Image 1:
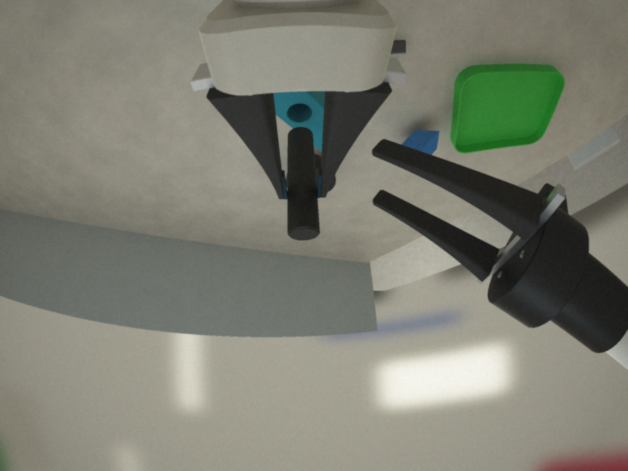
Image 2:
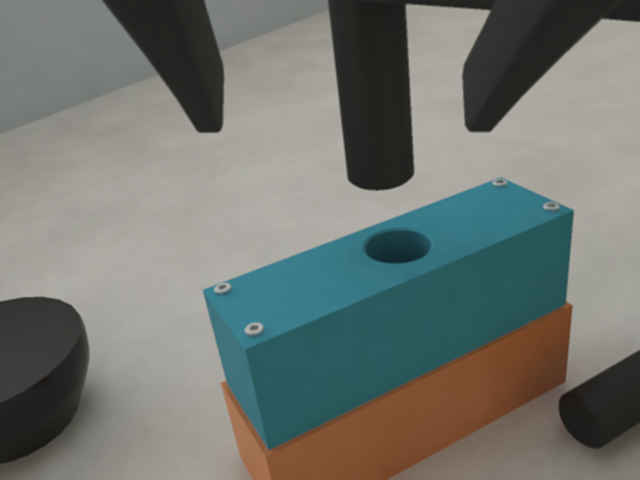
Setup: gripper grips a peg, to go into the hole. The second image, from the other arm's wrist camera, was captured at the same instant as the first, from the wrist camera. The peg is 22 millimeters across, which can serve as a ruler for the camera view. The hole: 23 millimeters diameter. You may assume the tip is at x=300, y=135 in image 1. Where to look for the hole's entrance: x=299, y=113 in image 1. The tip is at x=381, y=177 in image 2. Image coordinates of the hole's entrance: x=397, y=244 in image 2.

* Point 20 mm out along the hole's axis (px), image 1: x=300, y=127
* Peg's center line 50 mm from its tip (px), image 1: x=301, y=180
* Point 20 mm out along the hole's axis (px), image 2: x=394, y=193
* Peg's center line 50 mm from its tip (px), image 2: x=368, y=20
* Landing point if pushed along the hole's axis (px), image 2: x=386, y=244
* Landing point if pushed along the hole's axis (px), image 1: x=299, y=116
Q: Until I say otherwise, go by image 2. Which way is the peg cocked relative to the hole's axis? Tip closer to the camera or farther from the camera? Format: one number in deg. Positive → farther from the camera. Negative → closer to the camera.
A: 0.0
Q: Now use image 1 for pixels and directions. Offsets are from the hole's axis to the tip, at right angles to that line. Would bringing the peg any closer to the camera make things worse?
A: No
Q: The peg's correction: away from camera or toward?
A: Toward the camera.
